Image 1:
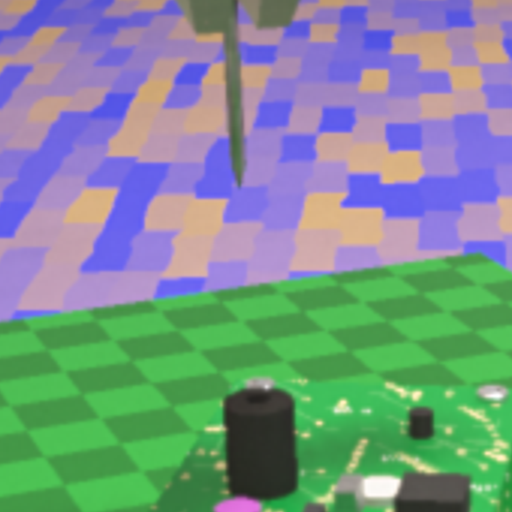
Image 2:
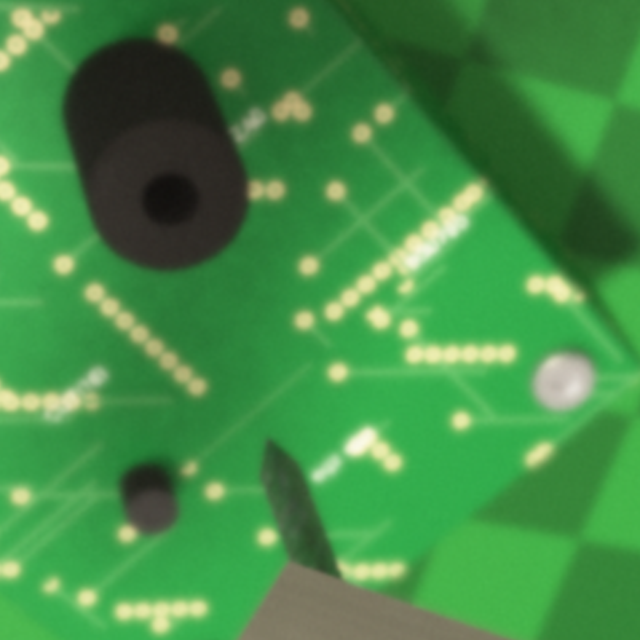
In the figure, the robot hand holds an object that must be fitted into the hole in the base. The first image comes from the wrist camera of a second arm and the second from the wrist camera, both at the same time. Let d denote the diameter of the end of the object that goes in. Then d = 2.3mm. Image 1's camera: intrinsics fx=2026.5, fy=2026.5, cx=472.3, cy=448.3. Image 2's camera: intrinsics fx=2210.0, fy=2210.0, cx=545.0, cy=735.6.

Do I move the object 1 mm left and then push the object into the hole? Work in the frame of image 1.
No. That move goes the wrong way. Move the object 1 mm right. Then slide it straight in.
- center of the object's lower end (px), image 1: x=239, y=188
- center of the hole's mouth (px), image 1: x=258, y=398
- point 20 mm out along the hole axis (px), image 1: x=251, y=267
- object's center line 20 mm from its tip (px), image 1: x=231, y=45
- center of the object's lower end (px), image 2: x=268, y=440
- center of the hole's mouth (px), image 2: x=170, y=199
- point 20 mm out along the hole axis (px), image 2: x=223, y=350
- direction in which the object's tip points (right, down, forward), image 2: [-0.28, -0.62, 0.74]
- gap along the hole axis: 32 mm
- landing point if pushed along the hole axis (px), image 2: x=176, y=186
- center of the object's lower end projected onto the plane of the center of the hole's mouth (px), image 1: x=251, y=399
